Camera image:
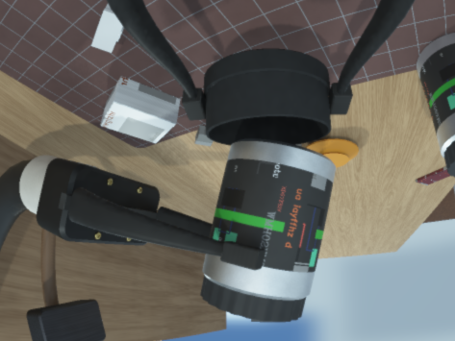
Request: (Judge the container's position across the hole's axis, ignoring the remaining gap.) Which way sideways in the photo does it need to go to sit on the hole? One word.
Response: left

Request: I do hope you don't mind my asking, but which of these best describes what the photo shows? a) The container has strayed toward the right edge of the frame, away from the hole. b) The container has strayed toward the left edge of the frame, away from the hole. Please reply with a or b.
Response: a

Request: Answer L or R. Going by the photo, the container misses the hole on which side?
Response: R

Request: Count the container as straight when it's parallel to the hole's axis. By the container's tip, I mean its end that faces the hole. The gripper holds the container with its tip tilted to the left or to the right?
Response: The tip is tilted to the right.

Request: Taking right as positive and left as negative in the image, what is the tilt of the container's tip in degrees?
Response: 14°

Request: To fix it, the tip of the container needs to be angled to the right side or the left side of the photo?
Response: It needs to be angled to the left side.

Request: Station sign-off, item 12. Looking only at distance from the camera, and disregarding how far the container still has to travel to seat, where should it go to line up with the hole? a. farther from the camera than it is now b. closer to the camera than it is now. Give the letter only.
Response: b

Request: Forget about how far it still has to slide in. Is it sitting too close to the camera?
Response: No

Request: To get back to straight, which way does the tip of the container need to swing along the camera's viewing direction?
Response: Toward the camera

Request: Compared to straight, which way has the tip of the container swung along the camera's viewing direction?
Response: Away from the camera
